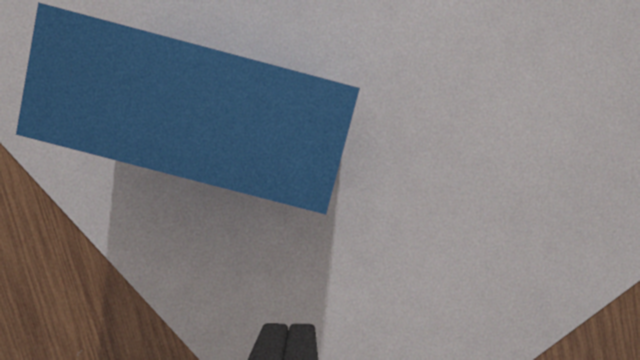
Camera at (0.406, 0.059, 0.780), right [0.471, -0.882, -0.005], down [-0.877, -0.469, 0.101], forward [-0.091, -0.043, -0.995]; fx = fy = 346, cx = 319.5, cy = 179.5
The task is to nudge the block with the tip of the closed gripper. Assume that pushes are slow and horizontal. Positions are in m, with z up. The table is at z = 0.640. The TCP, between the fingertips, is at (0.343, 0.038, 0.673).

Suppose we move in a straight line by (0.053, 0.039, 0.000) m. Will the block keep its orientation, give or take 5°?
No

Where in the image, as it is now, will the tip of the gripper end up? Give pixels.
(257, 150)

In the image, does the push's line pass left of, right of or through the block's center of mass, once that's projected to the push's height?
Right of it

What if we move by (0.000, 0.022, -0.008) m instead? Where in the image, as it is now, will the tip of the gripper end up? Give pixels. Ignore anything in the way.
(233, 306)

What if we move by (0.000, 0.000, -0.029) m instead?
(295, 308)
